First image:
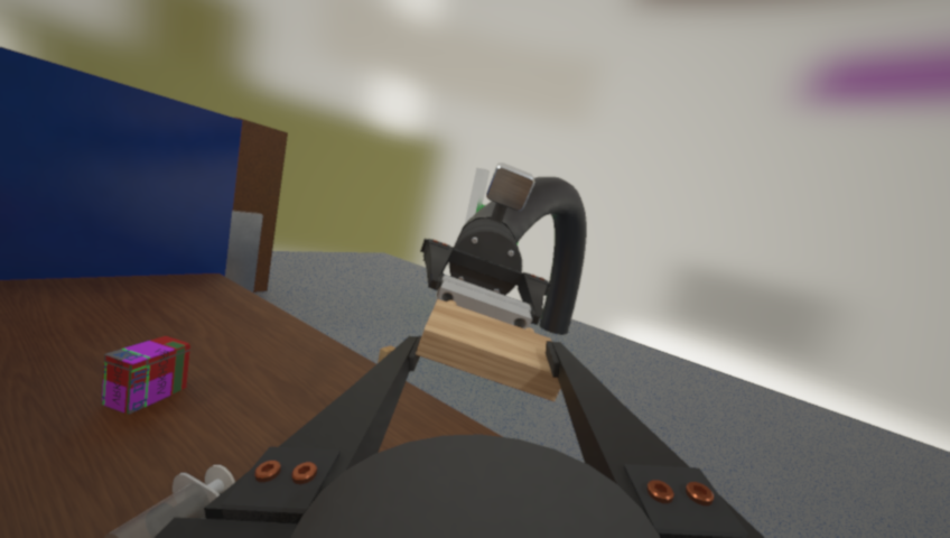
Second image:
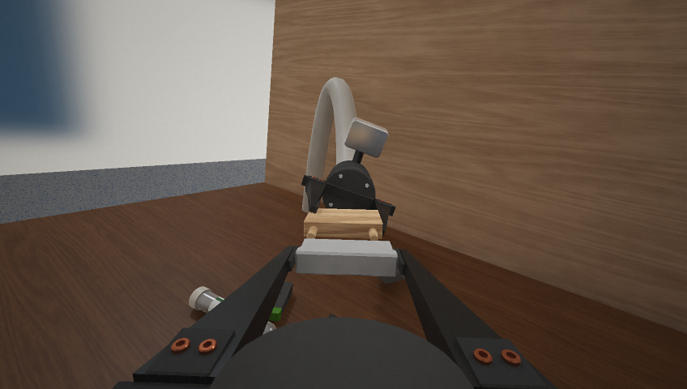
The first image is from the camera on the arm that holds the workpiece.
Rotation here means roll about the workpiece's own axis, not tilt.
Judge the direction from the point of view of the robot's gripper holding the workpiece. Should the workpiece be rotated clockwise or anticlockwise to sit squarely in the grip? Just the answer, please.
anticlockwise
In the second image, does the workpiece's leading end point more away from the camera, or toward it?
toward
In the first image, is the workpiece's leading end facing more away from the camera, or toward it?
away
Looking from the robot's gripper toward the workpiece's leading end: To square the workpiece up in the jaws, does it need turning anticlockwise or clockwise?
anticlockwise
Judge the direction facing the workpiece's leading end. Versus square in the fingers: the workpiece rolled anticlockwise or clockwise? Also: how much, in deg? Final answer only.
anticlockwise, 18 degrees
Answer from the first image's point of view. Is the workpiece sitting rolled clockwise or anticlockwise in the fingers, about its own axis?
clockwise
